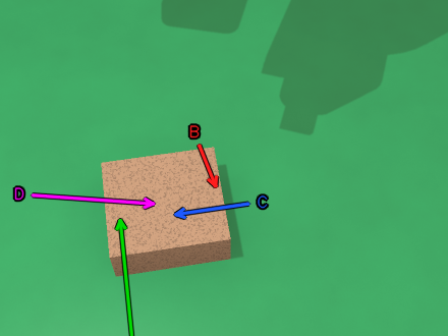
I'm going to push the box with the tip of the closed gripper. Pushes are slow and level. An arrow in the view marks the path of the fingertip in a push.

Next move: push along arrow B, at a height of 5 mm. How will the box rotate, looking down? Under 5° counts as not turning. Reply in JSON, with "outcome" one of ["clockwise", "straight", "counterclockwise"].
{"outcome": "clockwise"}
